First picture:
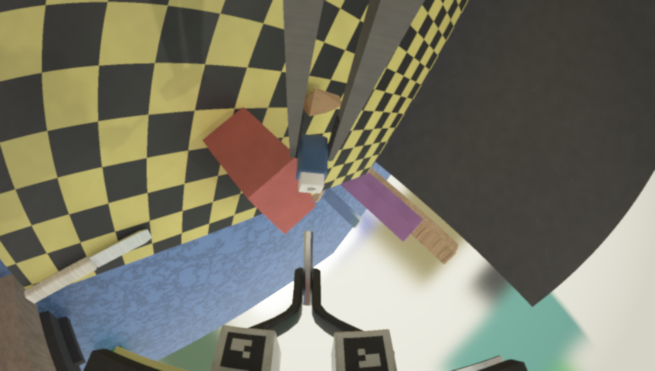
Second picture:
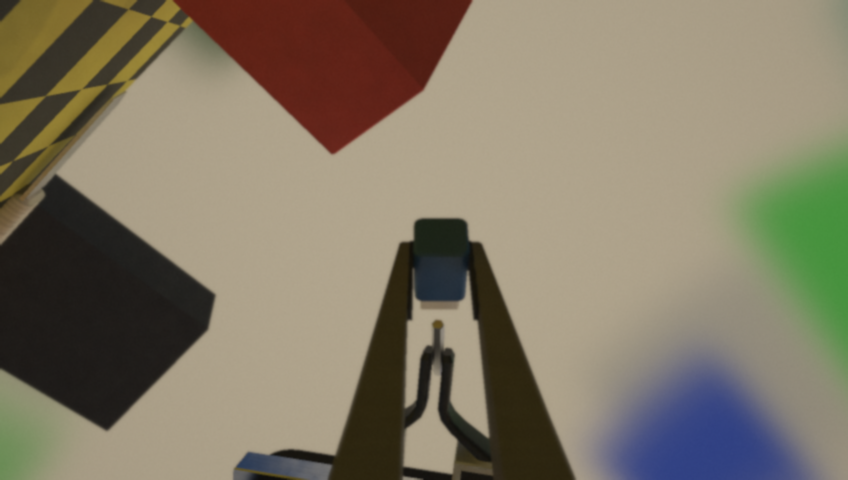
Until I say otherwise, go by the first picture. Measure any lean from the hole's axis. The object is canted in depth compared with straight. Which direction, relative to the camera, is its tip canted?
Toward the camera

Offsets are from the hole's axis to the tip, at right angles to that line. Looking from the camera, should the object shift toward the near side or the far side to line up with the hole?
Near side
